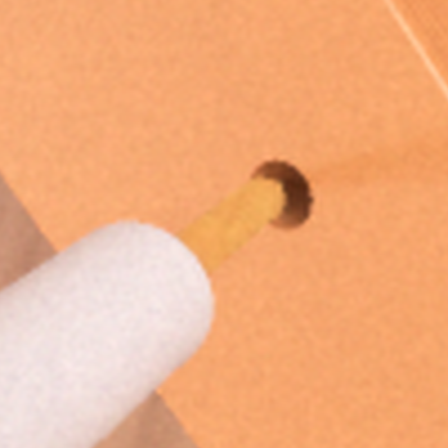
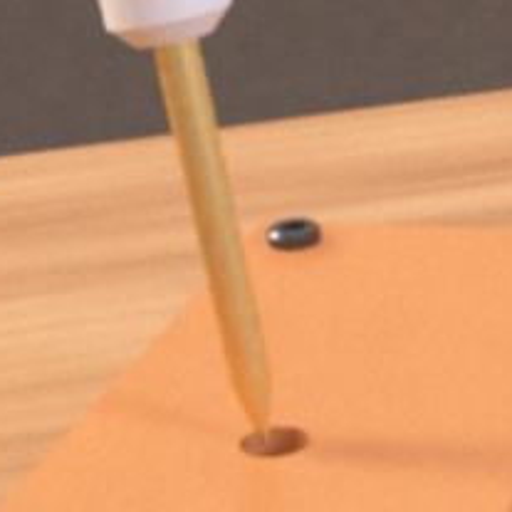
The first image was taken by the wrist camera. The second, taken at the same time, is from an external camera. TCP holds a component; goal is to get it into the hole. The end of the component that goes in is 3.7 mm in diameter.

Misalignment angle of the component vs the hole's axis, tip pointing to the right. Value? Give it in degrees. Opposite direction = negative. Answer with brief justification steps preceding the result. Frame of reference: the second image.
Tip at x=265, y=442
30 mm back along its center line: x=187, y=98
If it were straight, that would be at x=231, y=106
The difference has a component of 43.3 px to the left
At about 12.19 px/mm, that's 43.3 / 12.19 = 3.6 mm
Its tail end leans asin(3.6 / 30) = 7° that way, so its tip points to the right
Answer: 7
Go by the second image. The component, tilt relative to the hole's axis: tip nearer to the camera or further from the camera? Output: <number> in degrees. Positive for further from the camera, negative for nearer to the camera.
-10
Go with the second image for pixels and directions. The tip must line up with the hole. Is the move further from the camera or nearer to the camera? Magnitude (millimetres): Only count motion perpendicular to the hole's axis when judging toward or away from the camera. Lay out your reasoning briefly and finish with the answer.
The second image: tip at x=265, y=442, hole at x=275, y=441
The first image: tip at x=279, y=185, hole at x=280, y=195
Let g be the gap along the axis, d the offset away from the second image's camera, and s the offset to the right in the second image
s ≈ -0.8 mm
In the second image it looks 0.0 mm out along the axis: 0.91 g + 0.42 d = 0.0
In the first image it looks -0.8 mm across the axis (down is positive): 0.84 d + 0.54 s = -0.8
Solving: g = 0.2 mm, d = -0.4 mm
Answer: further, 0.4 mm
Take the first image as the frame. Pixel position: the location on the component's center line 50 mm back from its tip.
x=72, y=349
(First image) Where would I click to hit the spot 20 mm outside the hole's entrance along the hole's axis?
x=161, y=248
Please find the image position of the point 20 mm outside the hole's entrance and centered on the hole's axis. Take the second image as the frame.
x=253, y=220
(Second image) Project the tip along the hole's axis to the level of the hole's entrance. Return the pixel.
x=265, y=444
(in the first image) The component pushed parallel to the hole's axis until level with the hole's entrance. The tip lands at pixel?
x=280, y=185
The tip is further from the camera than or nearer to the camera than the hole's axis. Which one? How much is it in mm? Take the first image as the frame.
nearer, 0.5 mm
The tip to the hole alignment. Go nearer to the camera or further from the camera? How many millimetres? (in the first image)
further, 0.5 mm
